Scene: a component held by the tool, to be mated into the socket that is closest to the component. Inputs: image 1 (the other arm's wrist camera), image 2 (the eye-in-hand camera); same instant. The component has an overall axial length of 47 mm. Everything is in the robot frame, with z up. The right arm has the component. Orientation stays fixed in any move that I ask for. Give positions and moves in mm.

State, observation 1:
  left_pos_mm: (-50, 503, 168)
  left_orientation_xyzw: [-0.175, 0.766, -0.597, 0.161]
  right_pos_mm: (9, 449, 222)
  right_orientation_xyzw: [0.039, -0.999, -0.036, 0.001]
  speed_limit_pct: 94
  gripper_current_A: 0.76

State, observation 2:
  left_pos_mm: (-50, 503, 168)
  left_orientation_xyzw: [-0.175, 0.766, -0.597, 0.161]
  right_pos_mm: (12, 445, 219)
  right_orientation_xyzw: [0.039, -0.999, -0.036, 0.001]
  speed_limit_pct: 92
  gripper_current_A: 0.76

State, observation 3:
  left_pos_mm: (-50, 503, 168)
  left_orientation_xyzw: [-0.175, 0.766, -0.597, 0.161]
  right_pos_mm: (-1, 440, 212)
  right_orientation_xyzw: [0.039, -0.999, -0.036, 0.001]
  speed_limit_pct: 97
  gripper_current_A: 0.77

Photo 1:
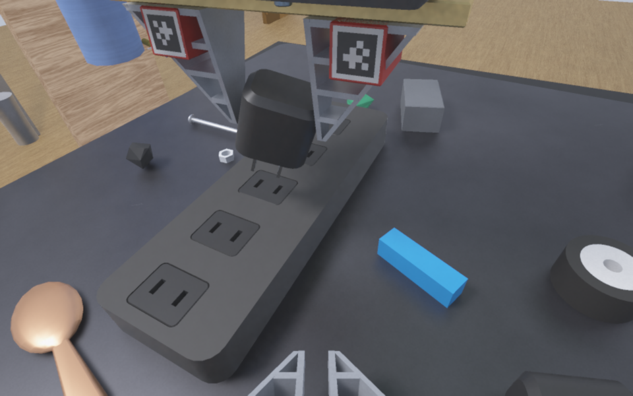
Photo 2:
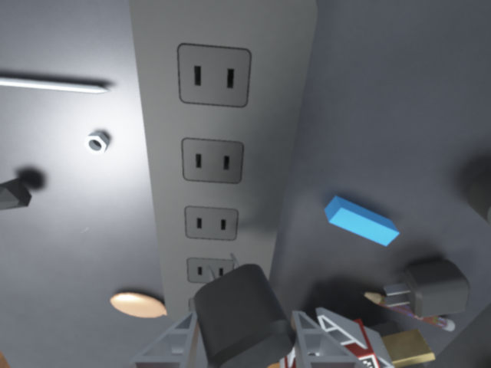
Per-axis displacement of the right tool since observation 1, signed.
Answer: (-10, -9, -10)
